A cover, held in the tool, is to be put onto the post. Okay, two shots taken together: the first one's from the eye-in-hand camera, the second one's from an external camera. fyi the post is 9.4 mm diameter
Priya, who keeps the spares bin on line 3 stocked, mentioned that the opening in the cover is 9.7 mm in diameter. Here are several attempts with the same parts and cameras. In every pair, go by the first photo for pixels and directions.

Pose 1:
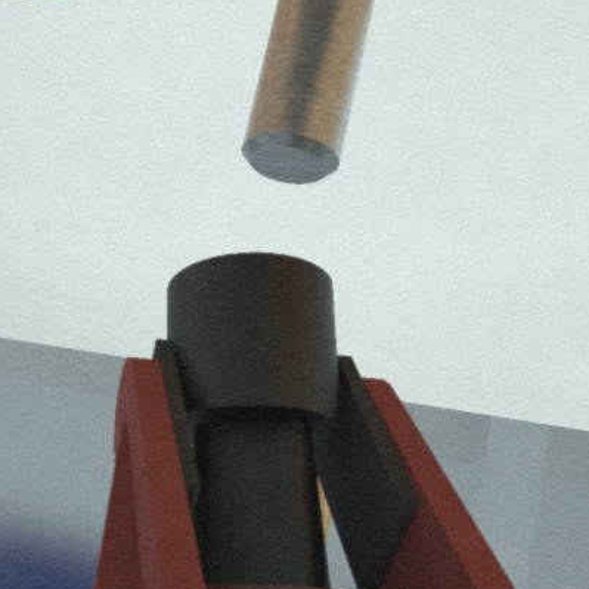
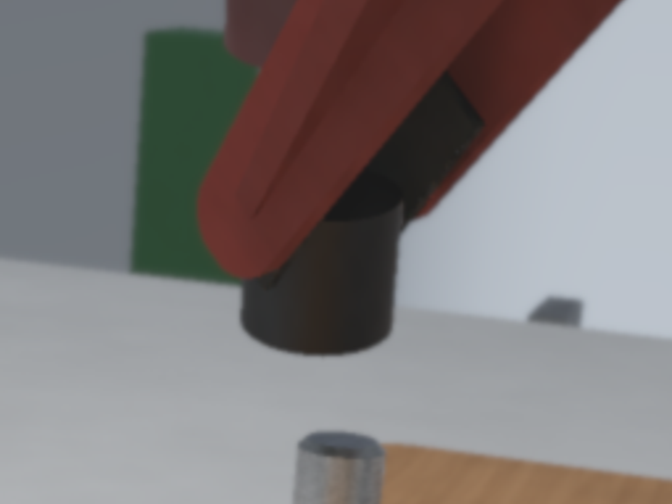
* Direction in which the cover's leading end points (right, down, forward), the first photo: [0.05, -0.93, 0.37]

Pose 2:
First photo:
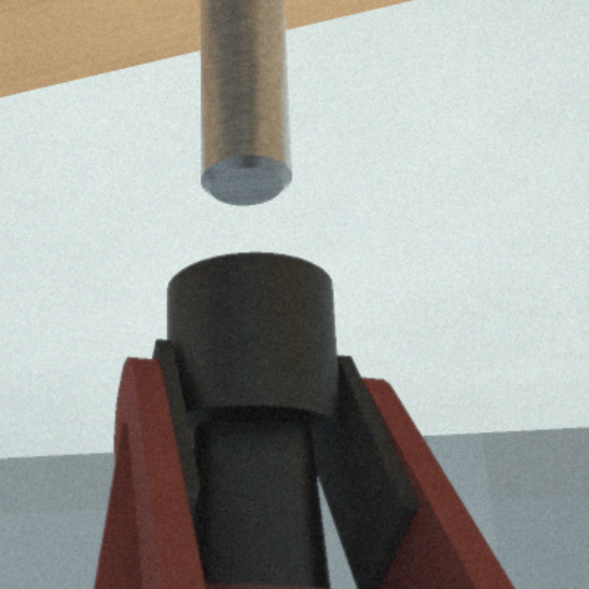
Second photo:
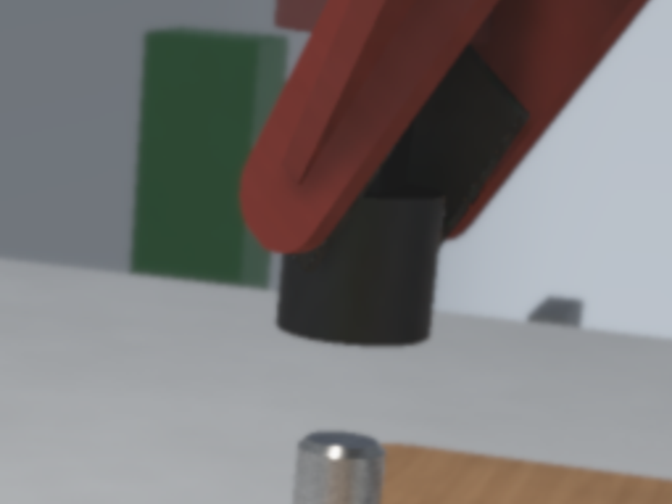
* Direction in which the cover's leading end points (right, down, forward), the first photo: [0.05, -0.93, 0.37]

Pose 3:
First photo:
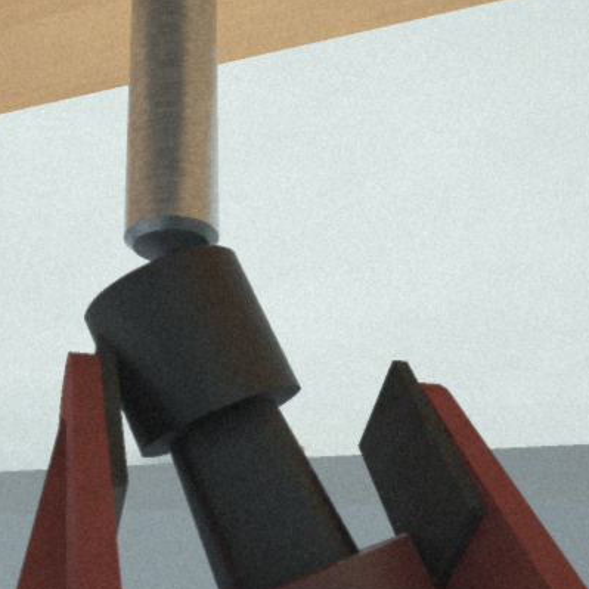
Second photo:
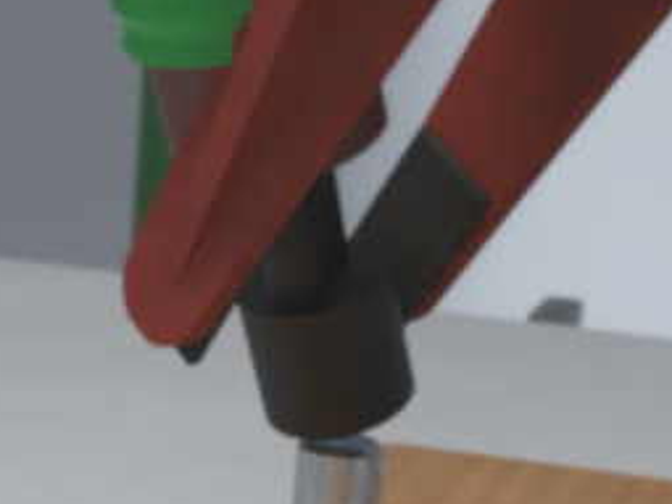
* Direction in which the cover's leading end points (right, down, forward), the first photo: [-0.36, -0.88, 0.31]
